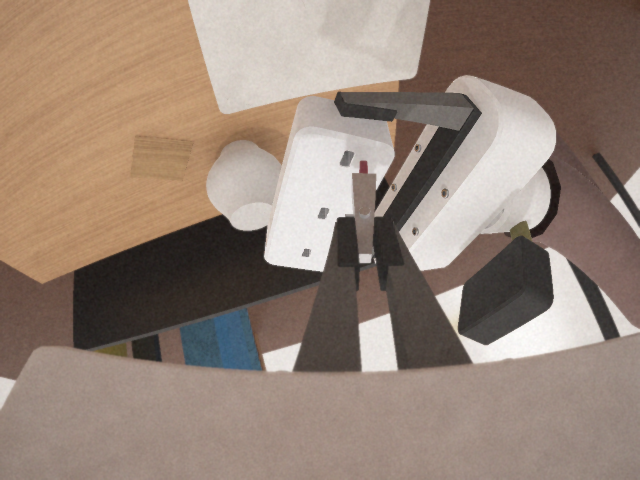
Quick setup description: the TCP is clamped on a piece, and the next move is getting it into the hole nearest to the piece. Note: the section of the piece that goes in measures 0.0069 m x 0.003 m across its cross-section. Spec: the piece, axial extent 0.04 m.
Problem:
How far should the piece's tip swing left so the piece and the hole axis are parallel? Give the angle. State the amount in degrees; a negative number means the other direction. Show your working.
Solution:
Tip at (363, 167)
30 mm back along its center line: (364, 231)
If it were straight, that would be at (370, 230)
The difference has a component of 6.9 px left
At about 3.12 px/mm, that's 6.9 / 3.12 = 2.2 mm
Its tail end leans asin(2.2 / 30) = 4° that way, so its tip points right
Answer: 4

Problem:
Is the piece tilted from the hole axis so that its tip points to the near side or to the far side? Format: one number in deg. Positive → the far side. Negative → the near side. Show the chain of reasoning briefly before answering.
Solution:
If it were straight, the piece would be seen about 42° from end-on
It's seen about 43° from end-on
Its tail end leans 43 - 42 = 1° to the far side, so its tip points to the near side
Answer: -1

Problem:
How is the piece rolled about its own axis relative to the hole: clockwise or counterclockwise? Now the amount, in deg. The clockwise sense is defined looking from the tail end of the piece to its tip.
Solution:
counterclockwise, 18 degrees

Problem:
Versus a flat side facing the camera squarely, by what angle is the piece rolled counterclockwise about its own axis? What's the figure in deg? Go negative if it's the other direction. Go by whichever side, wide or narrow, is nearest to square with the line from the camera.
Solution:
-3

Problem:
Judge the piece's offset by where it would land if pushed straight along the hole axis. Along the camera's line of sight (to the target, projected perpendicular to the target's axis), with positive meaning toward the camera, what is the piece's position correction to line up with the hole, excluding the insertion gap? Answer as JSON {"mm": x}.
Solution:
{"mm": 1.6}

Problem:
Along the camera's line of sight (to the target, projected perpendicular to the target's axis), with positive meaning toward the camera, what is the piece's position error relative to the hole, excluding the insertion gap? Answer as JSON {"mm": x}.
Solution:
{"mm": -1.6}

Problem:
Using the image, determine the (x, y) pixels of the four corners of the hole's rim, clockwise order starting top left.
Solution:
(345, 150), (355, 152), (348, 167), (339, 165)

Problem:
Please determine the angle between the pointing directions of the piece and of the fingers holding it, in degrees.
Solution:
21 degrees

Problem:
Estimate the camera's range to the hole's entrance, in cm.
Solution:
13.0 cm

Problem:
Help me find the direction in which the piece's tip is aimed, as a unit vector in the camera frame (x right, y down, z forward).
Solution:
[0.07, -0.82, 0.56]

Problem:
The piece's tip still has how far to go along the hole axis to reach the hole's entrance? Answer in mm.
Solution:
3.5 mm

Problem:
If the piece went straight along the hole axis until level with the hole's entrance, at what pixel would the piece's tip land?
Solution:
(362, 160)
